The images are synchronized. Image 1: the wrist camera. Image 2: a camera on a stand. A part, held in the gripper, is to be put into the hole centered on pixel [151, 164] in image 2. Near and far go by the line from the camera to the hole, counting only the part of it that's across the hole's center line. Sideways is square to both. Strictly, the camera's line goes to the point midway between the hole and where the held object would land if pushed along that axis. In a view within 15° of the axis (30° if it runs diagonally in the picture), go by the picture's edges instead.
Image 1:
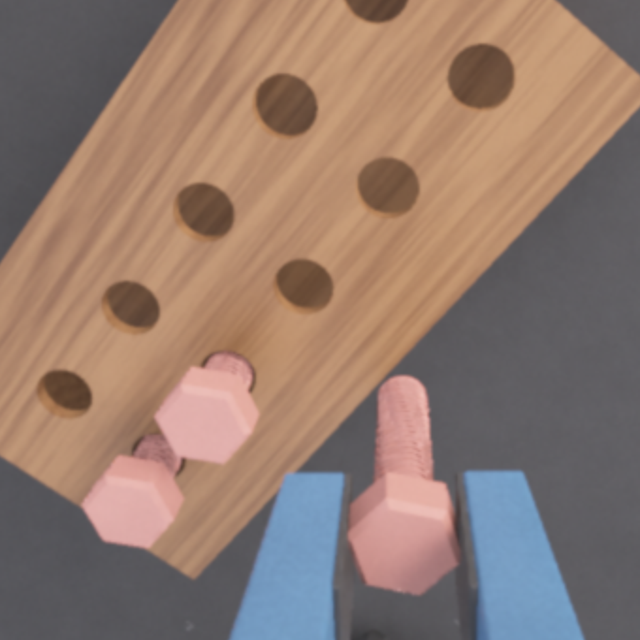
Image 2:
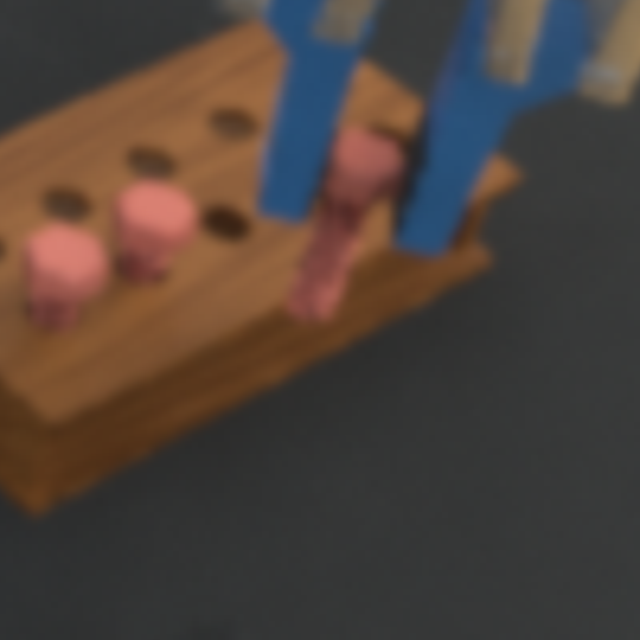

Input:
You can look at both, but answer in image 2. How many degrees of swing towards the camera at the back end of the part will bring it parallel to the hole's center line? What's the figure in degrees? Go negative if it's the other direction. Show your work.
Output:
If it were straight, the part would be seen about 49° from end-on
It's seen about 51° from end-on
Its back end leans 51 - 49 = 2° farther from the camera, so its leading end points closer to the camera
Answer: 2
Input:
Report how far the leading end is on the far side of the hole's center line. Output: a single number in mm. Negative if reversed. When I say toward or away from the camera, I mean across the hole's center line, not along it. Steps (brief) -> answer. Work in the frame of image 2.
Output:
Image 2: leading end at (308, 306), hole at (151, 164)
Image 1: leading end at (402, 397), hole at (203, 212)
Let g be the gap along the axis, d the offset away from image 2's camera, and s the offset to the right in image 2
s ≈ 32.4 mm
In image 2 it looks -17.6 mm out along the axis: 0.77 g + 0.64 d - 0.02 s = -17.6
In image 1 it looks 1.1 mm out along the axis: 0.42 g - 0.7 d - 0.58 s = 1.1
Solving: g = 1.1 mm, d = -27.8 mm
Answer: -27.8
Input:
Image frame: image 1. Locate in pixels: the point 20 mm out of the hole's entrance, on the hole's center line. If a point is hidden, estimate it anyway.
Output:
(157, 262)
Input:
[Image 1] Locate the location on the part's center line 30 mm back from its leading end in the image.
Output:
(403, 524)
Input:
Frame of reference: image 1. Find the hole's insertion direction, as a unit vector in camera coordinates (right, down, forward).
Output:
[0.05, -0.33, 0.94]
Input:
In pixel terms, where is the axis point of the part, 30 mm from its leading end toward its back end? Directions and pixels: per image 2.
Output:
(357, 174)
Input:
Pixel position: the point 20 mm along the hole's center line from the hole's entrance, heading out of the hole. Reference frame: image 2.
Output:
(172, 79)
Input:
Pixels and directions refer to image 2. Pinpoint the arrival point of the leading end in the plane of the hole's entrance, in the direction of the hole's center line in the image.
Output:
(307, 312)
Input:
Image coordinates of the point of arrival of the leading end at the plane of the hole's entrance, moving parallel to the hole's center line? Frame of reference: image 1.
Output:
(402, 392)
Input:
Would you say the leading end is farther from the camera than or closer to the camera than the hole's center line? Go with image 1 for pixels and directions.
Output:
Farther
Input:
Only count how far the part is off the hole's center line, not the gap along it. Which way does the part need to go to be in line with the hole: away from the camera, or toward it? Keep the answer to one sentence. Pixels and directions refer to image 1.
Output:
It needs to go toward the camera.
